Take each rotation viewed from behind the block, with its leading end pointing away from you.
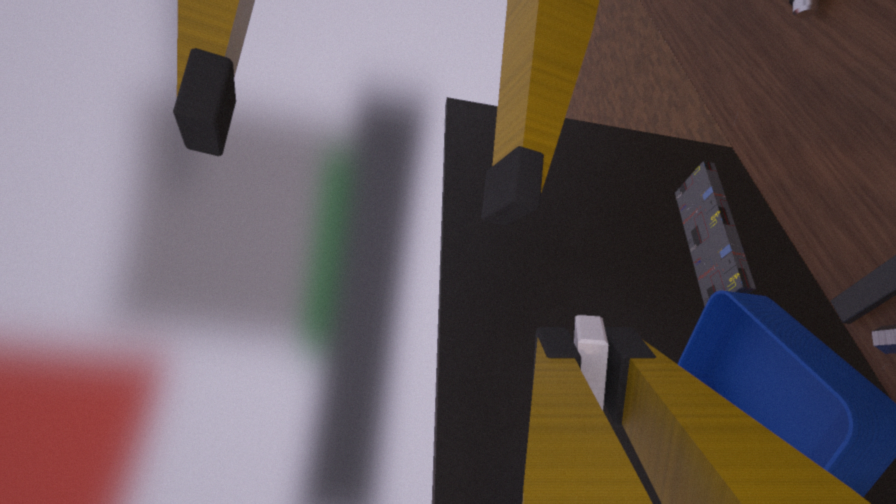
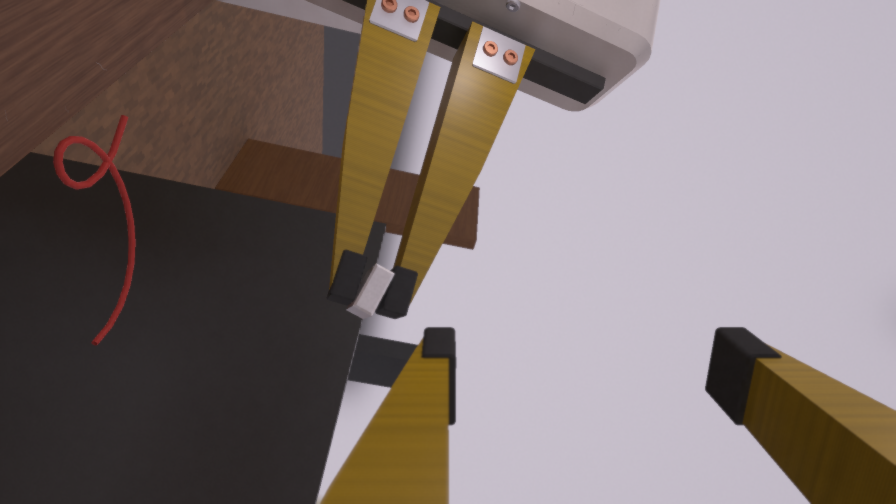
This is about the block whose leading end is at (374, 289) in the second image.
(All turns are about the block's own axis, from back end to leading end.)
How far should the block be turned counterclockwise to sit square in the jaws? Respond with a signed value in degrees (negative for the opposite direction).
-12
